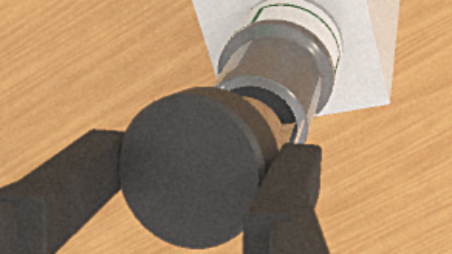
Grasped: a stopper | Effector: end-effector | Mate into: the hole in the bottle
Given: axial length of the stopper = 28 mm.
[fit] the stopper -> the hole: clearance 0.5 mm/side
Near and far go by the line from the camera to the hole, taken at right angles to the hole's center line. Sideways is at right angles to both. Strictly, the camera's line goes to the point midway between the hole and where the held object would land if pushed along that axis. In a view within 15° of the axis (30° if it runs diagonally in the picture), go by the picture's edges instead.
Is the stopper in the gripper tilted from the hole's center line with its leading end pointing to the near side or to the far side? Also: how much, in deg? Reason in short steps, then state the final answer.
Leading end at (243, 140)
20 mm back along its center line: (205, 162)
If it were straight, that would be at (221, 187)
The difference has a component of 13.4 px to the near side
At about 3.91 px/mm, that's 13.4 / 3.91 = 3.4 mm
Its tail end leans asin(3.4 / 20) = 10° that way, so its leading end points to the far side
Answer: 10° to the far side
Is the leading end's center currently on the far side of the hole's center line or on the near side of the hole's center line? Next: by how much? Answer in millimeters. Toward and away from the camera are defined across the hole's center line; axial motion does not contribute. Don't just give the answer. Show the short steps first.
Leading end at (243, 140), hole at (253, 125)
Gap along the axis ≈ 22.0 mm
Pushed straight in, it lands at (262, 99)
Its miss has a component of 28.5 px to the near side
Scale that way ≈ 3.21 px/mm
Offset = 28.5 / 3.21 = 8.9 mm
Answer: 8.9 mm to the near side
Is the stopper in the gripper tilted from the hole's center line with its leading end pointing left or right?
right
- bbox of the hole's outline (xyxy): [209, 86, 296, 164]
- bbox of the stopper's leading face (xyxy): [202, 96, 285, 183]
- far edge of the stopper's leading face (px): (224, 176)
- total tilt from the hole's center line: 18°
